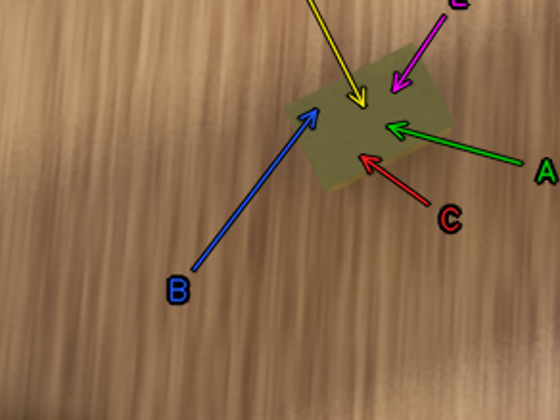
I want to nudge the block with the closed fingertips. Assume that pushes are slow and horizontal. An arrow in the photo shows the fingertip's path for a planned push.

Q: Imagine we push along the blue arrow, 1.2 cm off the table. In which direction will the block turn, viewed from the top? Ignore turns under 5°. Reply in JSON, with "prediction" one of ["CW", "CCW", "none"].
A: {"prediction": "CW"}
